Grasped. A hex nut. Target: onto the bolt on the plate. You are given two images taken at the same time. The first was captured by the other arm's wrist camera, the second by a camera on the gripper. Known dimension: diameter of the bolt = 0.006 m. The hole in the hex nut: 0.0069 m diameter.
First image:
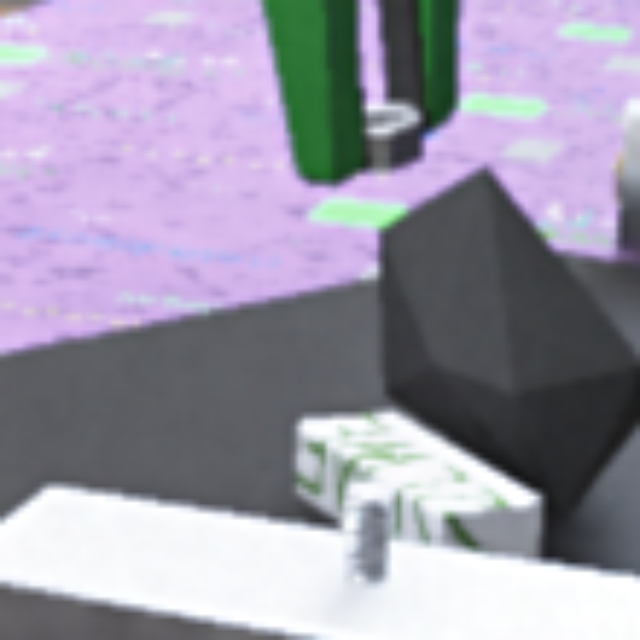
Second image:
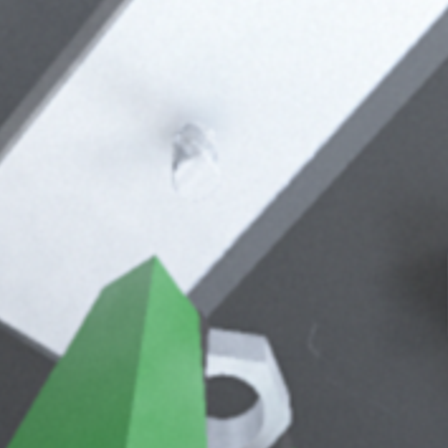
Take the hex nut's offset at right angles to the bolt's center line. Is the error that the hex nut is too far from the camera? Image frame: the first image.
Yes
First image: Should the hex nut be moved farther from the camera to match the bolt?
No
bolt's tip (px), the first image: (371,490)
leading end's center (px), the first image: (379,160)
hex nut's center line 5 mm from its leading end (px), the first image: (375,119)
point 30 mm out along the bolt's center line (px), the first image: (387,248)
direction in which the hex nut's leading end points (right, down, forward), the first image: [0.09, 0.92, 0.37]
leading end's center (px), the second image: (223,383)
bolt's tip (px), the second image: (196,180)
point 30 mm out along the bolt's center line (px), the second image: (201,324)
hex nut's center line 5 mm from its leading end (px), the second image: (222,412)
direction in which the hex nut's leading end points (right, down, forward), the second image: [-0.03, -0.19, 0.98]
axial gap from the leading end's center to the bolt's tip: 40.2 mm
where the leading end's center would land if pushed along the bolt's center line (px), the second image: (210,172)
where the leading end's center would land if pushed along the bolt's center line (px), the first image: (358,486)
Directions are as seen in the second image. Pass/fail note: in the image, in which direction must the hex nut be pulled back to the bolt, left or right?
Left
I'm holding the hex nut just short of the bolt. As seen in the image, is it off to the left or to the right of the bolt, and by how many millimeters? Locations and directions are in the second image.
To the right, 1.7 mm
